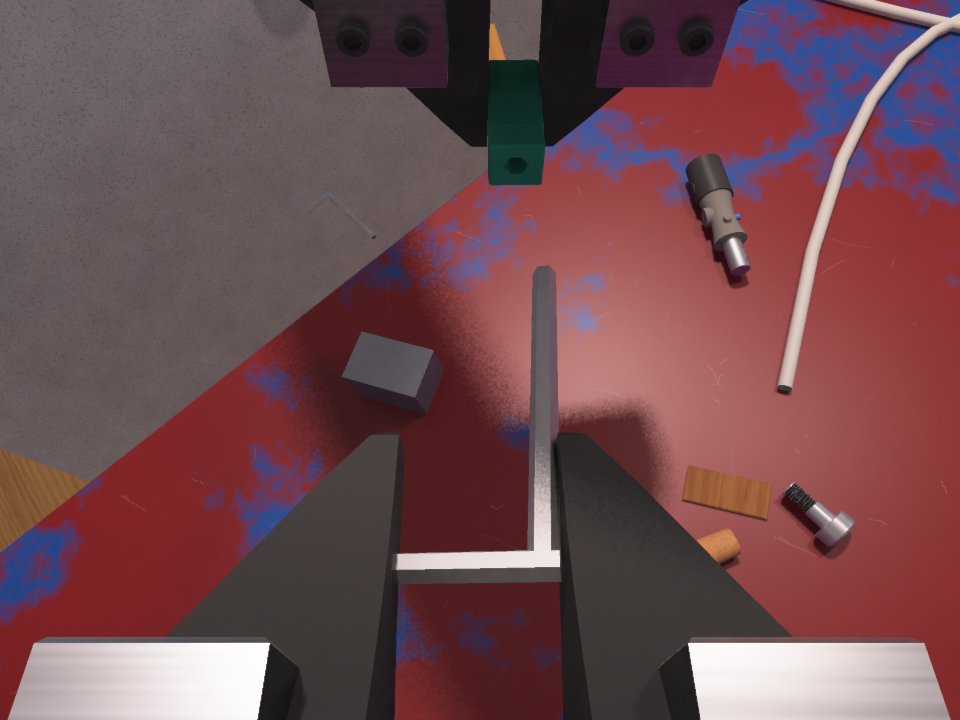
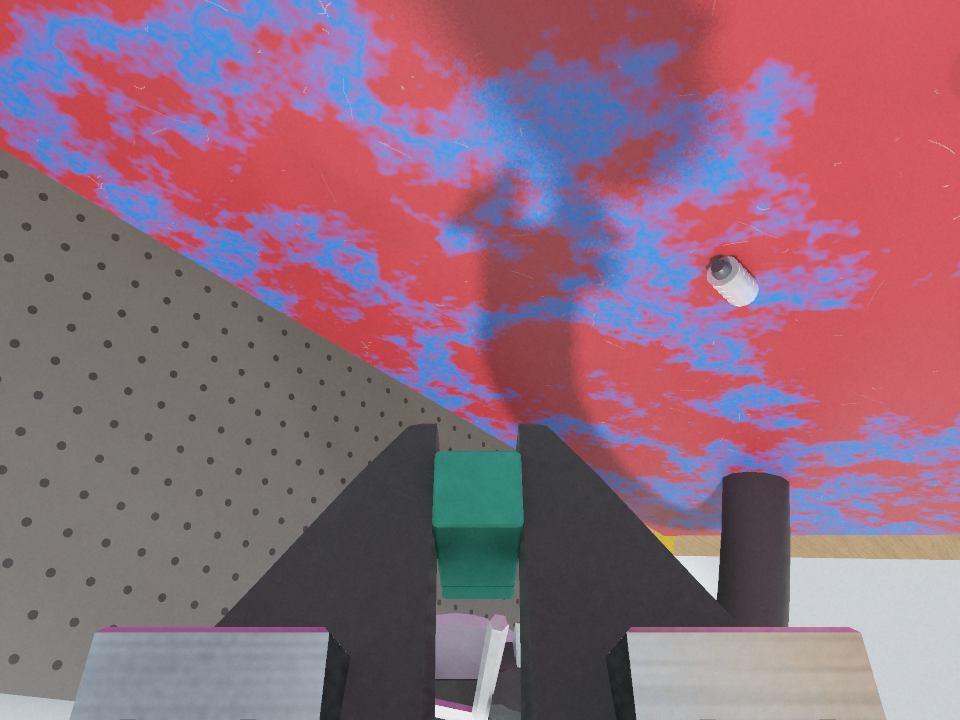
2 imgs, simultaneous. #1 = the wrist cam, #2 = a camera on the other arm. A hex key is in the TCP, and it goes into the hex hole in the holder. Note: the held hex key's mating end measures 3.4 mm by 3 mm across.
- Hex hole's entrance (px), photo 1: [516, 167]
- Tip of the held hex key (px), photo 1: [544, 272]
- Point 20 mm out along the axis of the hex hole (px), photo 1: [520, 256]
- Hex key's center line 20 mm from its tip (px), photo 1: [544, 376]
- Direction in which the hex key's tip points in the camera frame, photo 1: [0.07, -0.73, 0.68]
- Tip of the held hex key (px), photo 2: [498, 622]
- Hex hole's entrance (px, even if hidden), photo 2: [477, 566]
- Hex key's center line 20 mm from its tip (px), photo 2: [489, 670]
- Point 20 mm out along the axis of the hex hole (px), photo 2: [477, 610]
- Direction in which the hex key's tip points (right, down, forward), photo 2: [0.07, -0.70, -0.71]
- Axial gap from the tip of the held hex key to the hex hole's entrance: 0.0238 m
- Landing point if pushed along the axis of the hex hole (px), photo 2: [503, 572]
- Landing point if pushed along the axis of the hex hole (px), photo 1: [536, 163]

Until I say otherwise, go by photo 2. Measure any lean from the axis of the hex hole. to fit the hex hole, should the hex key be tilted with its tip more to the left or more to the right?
left

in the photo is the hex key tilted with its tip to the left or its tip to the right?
right

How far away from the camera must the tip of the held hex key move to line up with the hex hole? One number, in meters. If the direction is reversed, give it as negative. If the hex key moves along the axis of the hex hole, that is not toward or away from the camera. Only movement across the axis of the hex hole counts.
0.0006

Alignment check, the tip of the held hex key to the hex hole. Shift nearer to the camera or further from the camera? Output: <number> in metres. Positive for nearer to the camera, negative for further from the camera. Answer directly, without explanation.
-0.0006

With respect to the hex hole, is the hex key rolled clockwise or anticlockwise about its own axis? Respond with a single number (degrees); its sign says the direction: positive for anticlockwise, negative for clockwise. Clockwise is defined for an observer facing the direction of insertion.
10

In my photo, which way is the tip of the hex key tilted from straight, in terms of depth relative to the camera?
Away from the camera

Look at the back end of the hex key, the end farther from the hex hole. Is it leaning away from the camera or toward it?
Toward it
